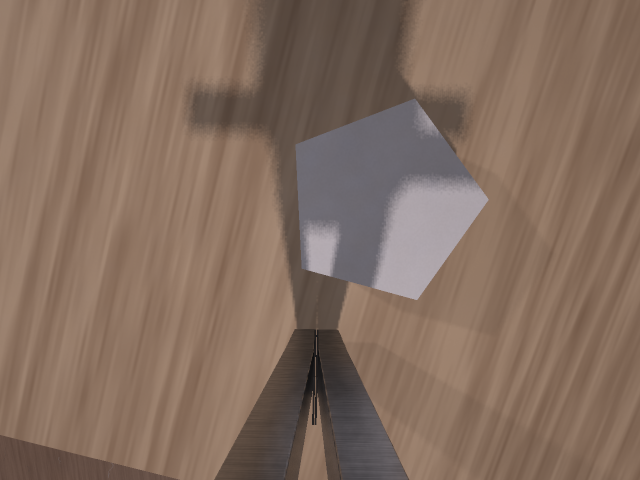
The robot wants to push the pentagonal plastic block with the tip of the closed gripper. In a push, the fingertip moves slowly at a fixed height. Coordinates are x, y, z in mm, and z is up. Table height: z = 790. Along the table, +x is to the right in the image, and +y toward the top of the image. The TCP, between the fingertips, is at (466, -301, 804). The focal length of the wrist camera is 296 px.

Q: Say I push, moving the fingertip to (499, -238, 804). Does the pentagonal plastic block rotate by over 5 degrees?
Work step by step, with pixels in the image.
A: The push goes from (316, 347) to (393, 202).
In the image, it goes mostly up.
The center of mass is at (375, 204).
The push's line passes right of the center of mass.
Pushing up, right of the center of mass, turns it counterclockwise.
Answer: Yes.

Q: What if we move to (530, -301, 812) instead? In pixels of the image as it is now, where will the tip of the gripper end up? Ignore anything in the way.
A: (468, 355)
